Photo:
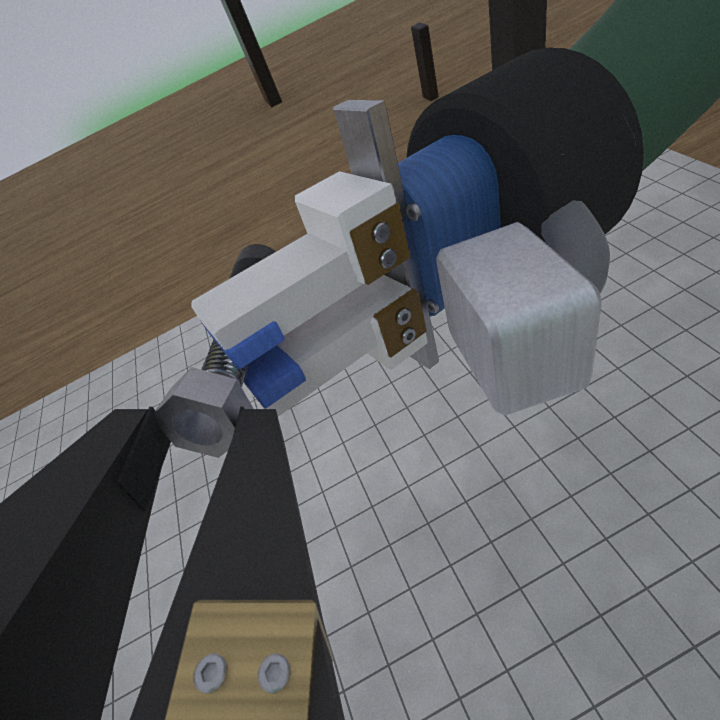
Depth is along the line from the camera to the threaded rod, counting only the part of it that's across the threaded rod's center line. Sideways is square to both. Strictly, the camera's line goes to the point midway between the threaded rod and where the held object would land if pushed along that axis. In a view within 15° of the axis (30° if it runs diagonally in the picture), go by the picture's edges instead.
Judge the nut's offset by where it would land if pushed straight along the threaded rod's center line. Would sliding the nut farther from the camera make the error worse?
No
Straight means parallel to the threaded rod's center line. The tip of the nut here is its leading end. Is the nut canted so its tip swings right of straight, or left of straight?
Right
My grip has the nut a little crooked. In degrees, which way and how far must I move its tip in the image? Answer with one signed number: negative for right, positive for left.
8°
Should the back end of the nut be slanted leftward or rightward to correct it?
It should be slanted rightward.
